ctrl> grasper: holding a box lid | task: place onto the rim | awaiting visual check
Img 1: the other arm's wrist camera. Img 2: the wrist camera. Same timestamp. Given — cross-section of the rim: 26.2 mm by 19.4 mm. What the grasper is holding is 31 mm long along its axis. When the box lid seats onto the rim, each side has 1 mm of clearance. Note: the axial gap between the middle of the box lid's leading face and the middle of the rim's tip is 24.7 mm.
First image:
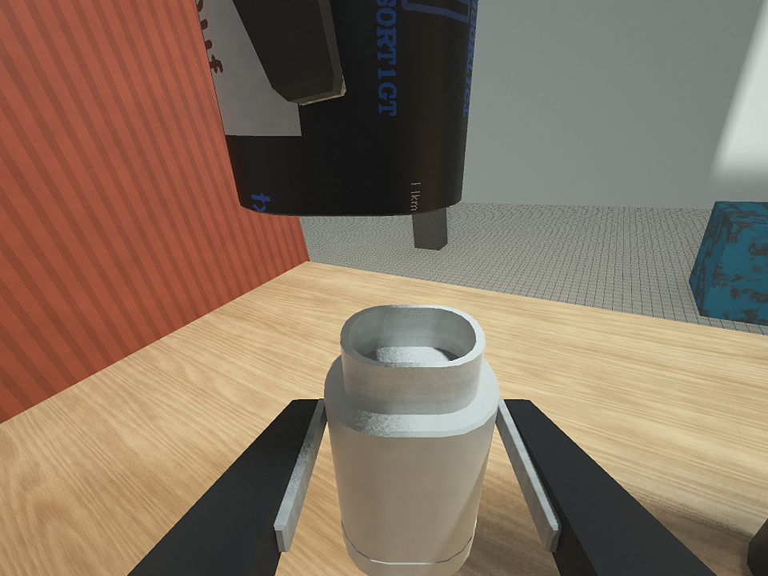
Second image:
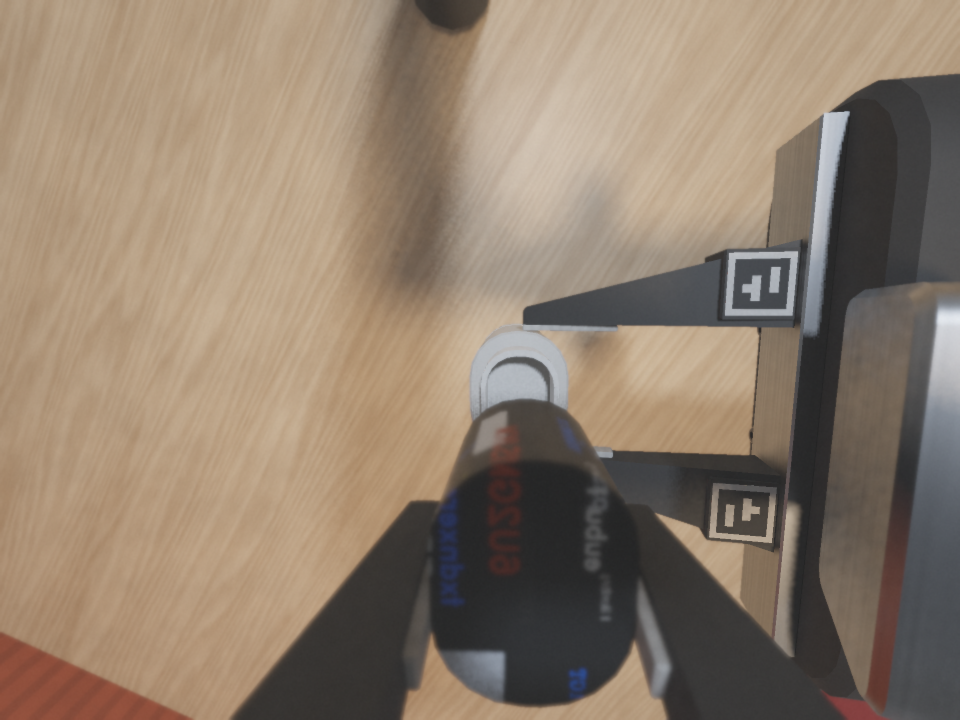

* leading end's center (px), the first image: (354, 195)
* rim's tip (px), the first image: (412, 331)
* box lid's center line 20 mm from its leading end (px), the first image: (343, 26)
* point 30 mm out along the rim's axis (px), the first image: (416, 157)
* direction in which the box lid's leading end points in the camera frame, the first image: [0.00, 0.89, 0.45]
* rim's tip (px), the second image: (519, 402)
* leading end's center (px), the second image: (525, 477)
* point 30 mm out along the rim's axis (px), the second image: (524, 441)
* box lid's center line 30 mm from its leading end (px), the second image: (532, 582)
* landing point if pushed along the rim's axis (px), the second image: (521, 437)
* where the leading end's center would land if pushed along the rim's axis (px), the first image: (362, 333)
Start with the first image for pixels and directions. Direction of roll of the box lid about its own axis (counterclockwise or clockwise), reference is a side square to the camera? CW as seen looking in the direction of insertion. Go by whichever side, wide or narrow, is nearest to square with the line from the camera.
clockwise
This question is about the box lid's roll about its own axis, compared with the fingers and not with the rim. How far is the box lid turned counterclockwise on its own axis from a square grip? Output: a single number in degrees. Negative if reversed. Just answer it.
0
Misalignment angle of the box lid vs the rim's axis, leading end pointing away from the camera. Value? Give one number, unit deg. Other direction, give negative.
-1
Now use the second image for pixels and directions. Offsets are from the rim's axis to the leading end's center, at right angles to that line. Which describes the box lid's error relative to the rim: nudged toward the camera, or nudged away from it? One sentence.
It's nudged away from the camera.
